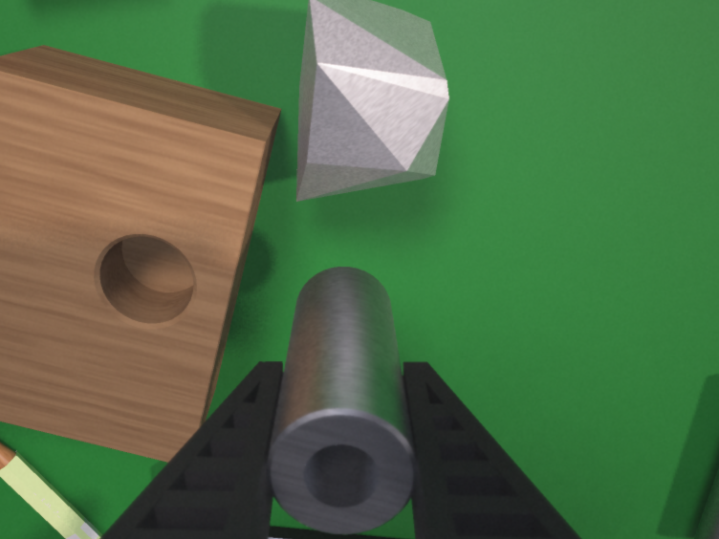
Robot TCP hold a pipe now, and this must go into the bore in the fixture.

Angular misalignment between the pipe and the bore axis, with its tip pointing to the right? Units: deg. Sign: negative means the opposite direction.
1
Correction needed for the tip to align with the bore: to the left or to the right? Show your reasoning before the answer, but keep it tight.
Tip at (343, 311), bore at (145, 283)
Gap along the axis ≈ 8.1 mm
Pushed straight in, it lands at (343, 295)
Its miss has a component of 192.1 px to the right
Scale that way ≈ 4.62 px/mm
Offset = 192.1 / 4.62 = 41.6 mm
So: left
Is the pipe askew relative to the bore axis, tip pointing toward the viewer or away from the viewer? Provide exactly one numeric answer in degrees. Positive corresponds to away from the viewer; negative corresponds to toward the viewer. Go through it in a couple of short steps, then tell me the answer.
Tip at (343, 311)
50 mm back along its center line: (341, 447)
If it were straight, that would be at (340, 468)
The difference has a component of 19.7 px toward the viewer
At about 5.88 px/mm, that's 19.7 / 5.88 = 3.4 mm
Its back end leans asin(3.4 / 50) = 4° that way, so its tip points away from the viewer
So: 4
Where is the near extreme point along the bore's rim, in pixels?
(156, 240)
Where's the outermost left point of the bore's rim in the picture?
(99, 268)
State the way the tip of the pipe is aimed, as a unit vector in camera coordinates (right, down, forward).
[0.07, -0.37, 0.92]
